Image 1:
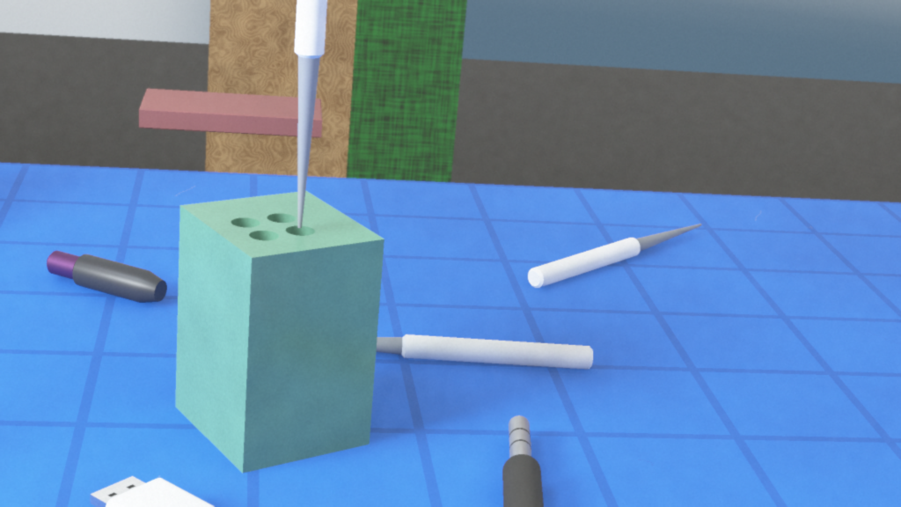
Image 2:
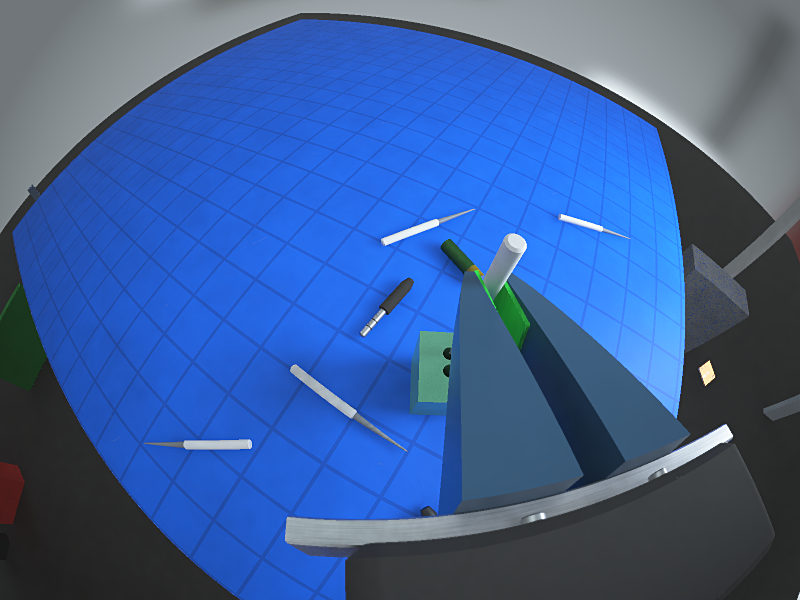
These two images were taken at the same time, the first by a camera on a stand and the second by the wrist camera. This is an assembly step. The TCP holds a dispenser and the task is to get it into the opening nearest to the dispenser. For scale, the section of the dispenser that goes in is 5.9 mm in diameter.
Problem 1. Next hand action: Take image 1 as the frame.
It's lined up and straight, so slide it straight in.
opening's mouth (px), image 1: x=300, y=230
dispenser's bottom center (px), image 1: x=299, y=227
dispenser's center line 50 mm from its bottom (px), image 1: x=309, y=52
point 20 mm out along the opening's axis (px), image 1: x=303, y=162
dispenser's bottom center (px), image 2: x=450, y=353
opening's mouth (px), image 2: x=449, y=353
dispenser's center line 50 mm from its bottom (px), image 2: x=469, y=321
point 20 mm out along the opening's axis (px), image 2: x=456, y=342
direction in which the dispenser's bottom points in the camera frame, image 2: [-0.05, 0.46, 0.88]
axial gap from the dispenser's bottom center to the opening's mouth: 1.0 mm
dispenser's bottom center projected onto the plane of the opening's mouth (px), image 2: x=449, y=353
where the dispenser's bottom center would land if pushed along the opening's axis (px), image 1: x=299, y=230
